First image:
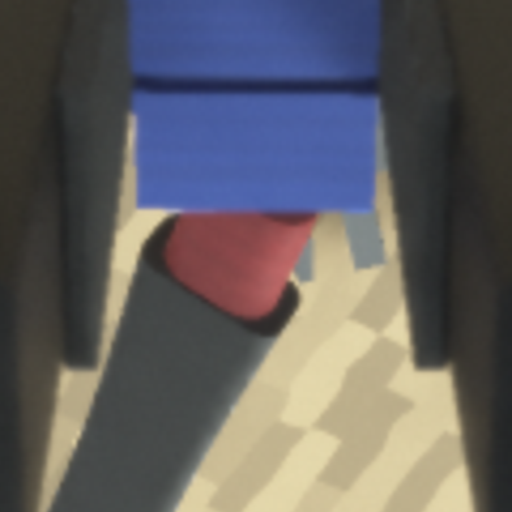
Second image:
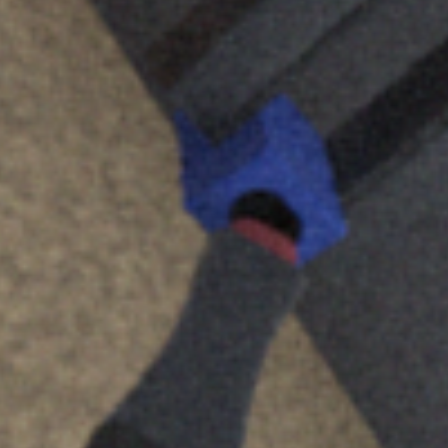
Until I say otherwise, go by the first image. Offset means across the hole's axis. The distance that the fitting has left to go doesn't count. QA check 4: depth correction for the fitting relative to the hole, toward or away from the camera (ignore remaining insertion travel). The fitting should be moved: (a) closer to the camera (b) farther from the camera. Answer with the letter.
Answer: a
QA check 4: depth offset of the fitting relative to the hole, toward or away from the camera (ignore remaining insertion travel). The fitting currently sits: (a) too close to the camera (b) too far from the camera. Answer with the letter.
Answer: b
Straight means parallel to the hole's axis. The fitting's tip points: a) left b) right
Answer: b
